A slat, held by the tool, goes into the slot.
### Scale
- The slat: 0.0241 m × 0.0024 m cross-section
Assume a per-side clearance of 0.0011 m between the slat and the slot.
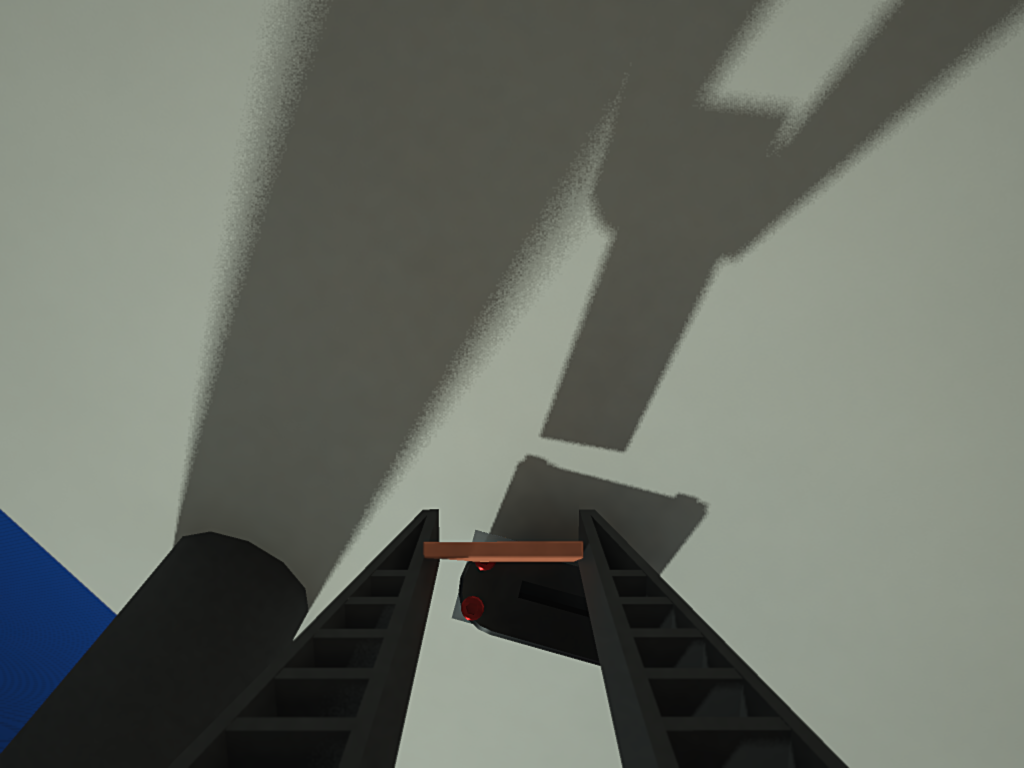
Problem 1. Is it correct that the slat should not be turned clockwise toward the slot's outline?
No
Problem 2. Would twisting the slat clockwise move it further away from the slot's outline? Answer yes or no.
No
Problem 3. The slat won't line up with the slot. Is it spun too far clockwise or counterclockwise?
It's spun 15° too far counterclockwise.
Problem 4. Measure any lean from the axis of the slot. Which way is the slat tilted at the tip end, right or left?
Right
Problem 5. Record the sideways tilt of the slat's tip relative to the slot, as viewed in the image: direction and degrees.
Right, 3°
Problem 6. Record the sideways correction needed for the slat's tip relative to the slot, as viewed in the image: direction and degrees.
Left, 3°
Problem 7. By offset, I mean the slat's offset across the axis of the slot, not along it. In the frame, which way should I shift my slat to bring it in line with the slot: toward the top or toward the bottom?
bottom
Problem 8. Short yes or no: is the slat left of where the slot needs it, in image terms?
Yes
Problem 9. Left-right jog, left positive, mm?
-11.0 mm
